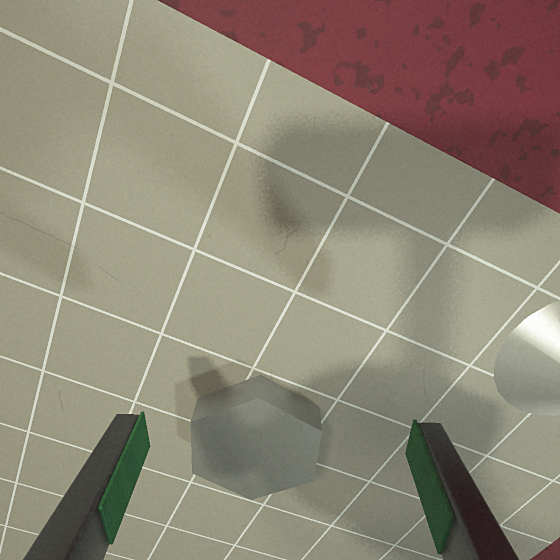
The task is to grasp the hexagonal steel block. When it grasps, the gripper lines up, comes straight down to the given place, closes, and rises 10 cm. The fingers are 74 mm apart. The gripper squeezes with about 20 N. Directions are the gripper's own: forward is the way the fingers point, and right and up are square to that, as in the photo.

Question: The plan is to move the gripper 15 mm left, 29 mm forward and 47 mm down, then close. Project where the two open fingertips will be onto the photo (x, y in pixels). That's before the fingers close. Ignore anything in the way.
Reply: (149, 455) and (332, 460)

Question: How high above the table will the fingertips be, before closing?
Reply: 15 mm

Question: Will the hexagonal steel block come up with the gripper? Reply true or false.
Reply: false
